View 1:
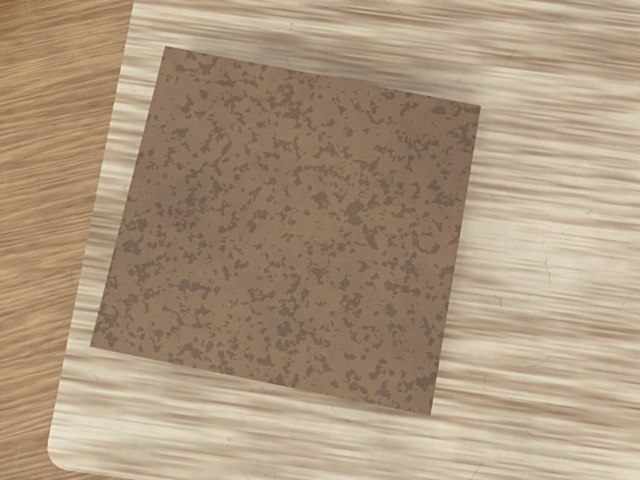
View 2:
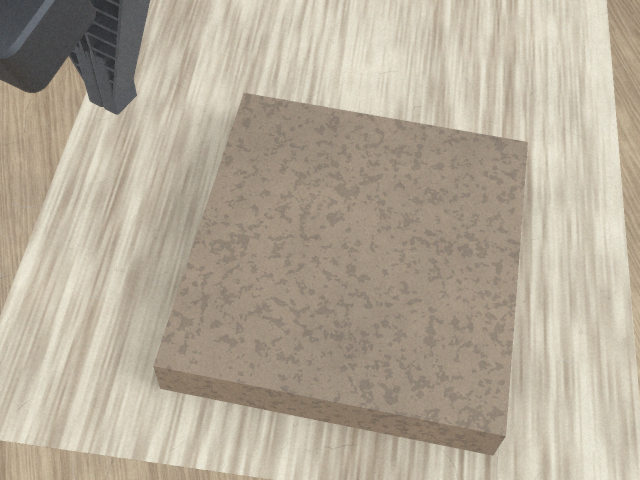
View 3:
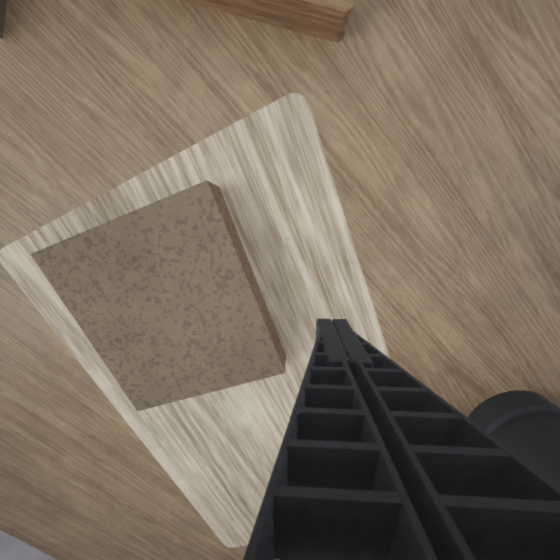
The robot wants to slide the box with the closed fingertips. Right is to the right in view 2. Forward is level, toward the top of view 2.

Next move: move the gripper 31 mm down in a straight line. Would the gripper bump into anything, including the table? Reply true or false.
false
